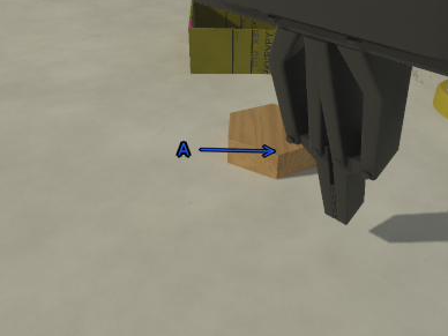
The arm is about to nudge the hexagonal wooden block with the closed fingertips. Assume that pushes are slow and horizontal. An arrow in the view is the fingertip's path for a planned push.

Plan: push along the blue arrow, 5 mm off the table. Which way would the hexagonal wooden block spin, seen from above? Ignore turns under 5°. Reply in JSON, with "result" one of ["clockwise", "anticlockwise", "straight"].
{"result": "anticlockwise"}
